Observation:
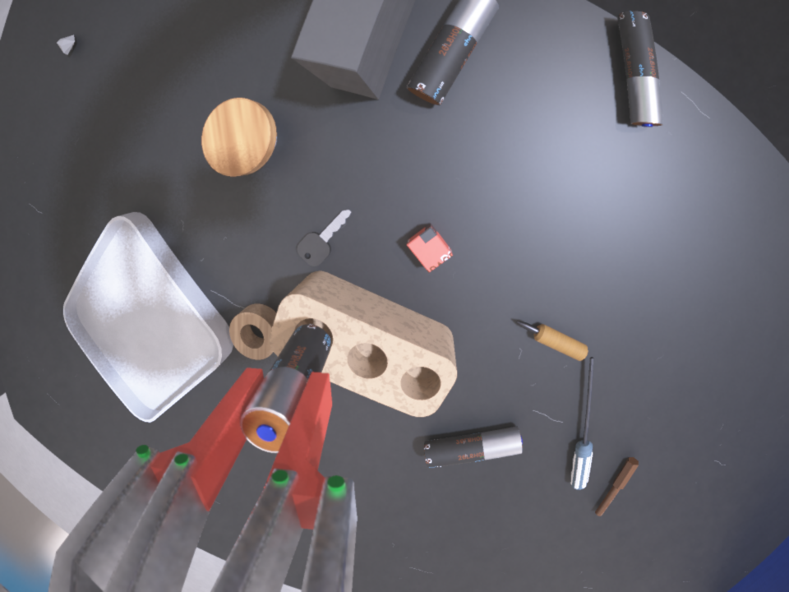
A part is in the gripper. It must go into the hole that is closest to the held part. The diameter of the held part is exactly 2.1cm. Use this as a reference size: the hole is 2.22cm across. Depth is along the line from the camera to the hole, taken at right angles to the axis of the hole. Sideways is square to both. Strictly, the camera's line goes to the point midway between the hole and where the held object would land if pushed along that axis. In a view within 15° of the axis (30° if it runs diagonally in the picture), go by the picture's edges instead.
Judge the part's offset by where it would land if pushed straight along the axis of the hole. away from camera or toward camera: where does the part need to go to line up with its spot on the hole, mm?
away from camera, 4 mm
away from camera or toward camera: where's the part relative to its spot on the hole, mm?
toward camera, 4 mm
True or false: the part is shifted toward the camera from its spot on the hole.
True
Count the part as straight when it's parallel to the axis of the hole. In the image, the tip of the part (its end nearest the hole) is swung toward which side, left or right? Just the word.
left
